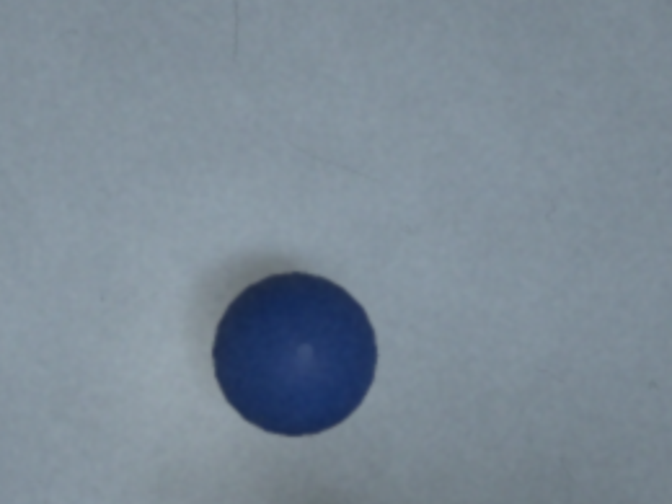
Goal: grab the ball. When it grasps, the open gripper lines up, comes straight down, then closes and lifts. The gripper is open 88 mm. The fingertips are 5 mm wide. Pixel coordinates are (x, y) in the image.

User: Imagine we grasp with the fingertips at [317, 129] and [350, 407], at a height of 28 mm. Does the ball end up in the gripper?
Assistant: No.
